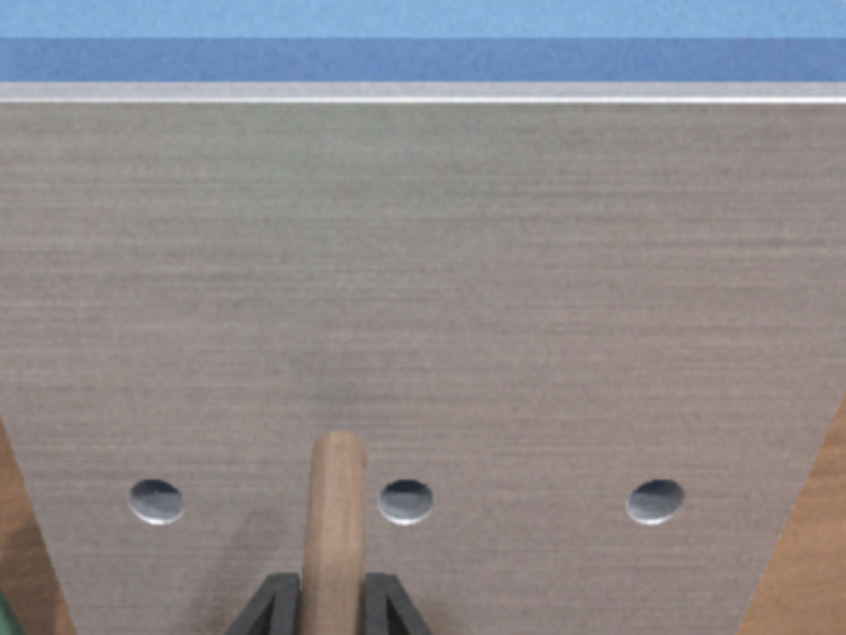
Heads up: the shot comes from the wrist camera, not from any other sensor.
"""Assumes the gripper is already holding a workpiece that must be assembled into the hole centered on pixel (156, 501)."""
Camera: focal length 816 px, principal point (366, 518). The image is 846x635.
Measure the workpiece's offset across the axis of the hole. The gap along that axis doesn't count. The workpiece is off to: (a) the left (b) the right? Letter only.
b
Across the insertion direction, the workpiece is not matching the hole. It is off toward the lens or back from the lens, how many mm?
Toward the lens, 22 mm.
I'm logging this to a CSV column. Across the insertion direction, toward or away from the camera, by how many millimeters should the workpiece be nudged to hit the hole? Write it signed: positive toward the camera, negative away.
-22
